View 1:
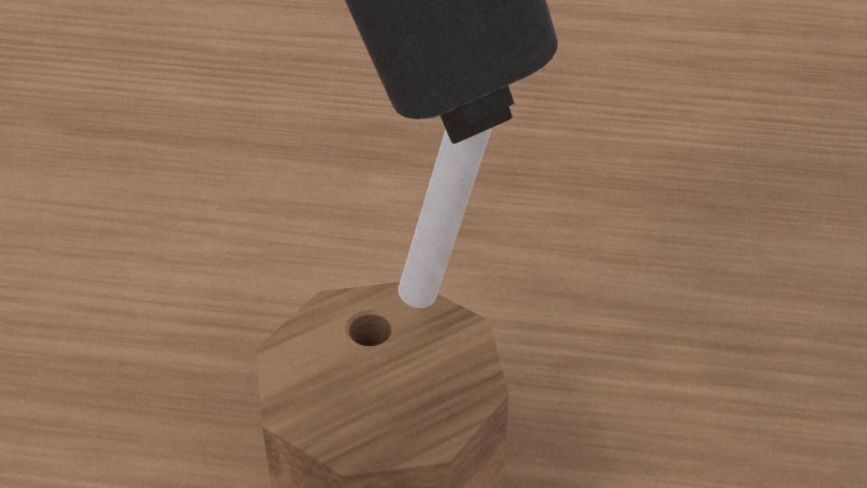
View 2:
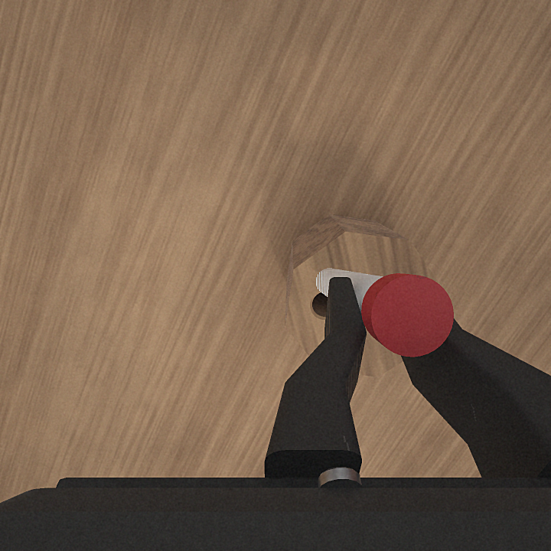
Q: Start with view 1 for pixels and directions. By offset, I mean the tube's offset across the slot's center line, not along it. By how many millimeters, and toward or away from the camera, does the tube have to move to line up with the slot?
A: 3.8 mm toward the camera.

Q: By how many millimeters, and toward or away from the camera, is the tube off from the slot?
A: 3.8 mm away from the camera.

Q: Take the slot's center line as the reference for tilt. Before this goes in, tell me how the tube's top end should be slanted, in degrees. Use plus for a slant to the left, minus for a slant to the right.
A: +13°

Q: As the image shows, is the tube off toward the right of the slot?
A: Yes
